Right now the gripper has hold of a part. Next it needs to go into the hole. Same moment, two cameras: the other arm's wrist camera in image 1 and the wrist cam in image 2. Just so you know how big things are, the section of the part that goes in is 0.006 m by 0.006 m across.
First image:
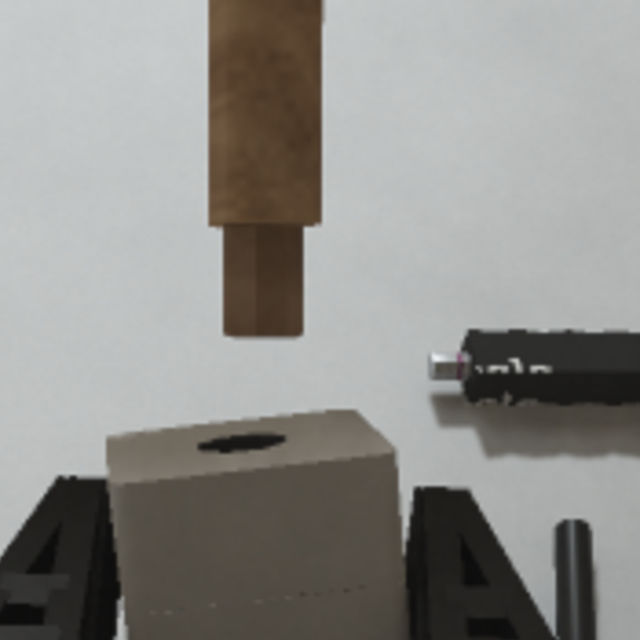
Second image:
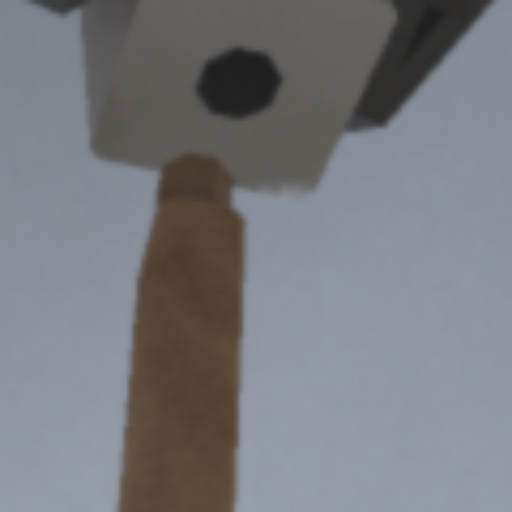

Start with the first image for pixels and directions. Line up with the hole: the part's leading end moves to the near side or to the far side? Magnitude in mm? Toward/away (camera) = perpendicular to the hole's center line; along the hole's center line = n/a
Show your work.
The first image: tip at (263, 336), hole at (242, 442)
The second image: tip at (195, 181), hole at (238, 84)
Let g be the gap along the axis, d the offset away from the first image's camera, and s the offset to the right in the first image
s ≈ 2.4 mm
In the first image it looks 8.2 mm out along the axis: 0.98 g + 0.18 d = 8.2
In the second image it looks 6.9 mm out along the axis: 0.61 g + 0.68 d - 0.41 s = 6.9
Solving: g = 7.5 mm, d = 4.9 mm
=> 4.9 mm to the near side
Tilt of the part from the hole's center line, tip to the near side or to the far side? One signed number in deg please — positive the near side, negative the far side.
5
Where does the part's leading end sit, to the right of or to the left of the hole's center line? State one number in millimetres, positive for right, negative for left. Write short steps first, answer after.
Tip at (263, 336), hole at (242, 442)
Gap along the axis ≈ 7.3 mm
Pushed straight in, it lands at (271, 428)
Its miss has a component of 31.1 px right
Scale that way ≈ 12.75 px/mm
Offset = 31.1 / 12.75 = 2.4 mm
=> 2.4
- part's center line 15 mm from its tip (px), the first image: (263, 141)
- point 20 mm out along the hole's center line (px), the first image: (215, 176)
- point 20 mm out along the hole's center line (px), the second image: (263, 247)
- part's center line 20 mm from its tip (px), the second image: (183, 361)
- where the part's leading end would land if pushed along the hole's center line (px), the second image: (188, 124)
